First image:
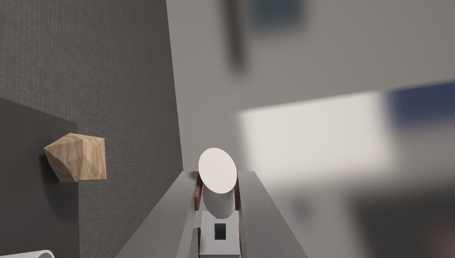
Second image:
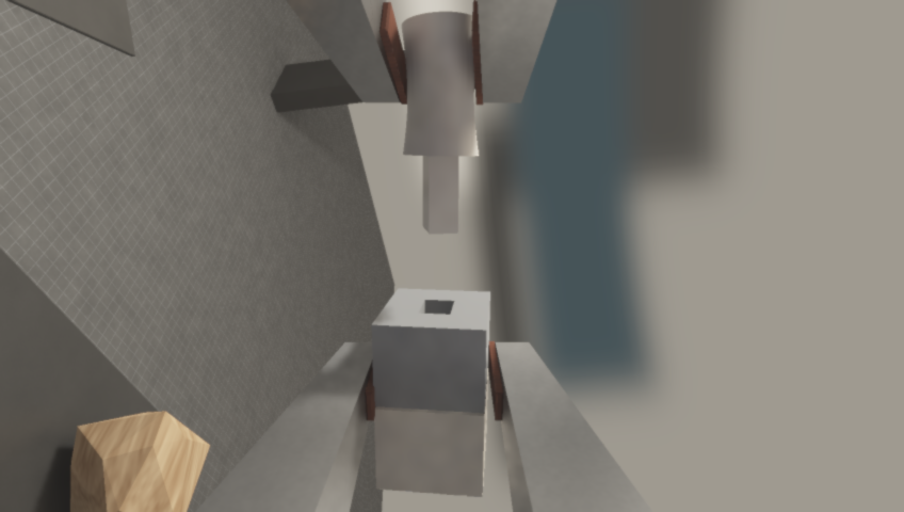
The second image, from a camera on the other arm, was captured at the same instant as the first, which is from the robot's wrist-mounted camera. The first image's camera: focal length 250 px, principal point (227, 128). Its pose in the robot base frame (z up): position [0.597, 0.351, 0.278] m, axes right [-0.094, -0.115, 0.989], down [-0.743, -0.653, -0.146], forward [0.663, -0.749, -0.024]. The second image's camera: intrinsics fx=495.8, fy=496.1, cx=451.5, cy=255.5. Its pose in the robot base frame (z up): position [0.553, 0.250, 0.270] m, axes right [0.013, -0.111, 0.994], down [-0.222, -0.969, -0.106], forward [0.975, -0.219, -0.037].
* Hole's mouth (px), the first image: (219, 231)
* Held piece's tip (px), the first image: (219, 210)
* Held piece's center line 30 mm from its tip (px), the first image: (217, 178)
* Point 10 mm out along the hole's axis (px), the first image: (219, 224)
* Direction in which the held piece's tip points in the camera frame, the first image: [0.00, 0.67, 0.75]
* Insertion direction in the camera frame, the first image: [0.00, 0.67, 0.75]
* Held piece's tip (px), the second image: (439, 230)
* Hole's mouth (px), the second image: (437, 306)
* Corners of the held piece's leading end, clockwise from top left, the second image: (422, 227), (449, 226), (458, 233), (428, 234)
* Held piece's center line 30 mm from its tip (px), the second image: (440, 68)
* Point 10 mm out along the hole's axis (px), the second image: (437, 256)
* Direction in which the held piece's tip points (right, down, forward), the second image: [-0.01, 0.98, 0.22]
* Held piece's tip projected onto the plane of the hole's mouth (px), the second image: (439, 298)
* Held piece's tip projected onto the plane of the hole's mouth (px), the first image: (219, 221)
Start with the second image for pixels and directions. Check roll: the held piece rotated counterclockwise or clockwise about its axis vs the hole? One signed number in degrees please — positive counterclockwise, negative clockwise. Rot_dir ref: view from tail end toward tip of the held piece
17
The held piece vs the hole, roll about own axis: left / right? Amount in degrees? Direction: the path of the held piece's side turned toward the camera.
Right, 17 degrees
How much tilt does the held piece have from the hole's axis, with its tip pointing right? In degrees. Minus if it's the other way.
0
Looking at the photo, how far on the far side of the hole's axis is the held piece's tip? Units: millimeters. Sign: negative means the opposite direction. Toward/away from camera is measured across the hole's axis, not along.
5
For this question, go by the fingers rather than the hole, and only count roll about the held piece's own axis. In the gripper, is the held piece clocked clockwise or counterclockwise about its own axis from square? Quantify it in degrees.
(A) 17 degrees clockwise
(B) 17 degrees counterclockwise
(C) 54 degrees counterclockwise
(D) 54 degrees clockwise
B
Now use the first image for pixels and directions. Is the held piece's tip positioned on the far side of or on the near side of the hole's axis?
Far side
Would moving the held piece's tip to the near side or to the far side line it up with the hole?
Near side
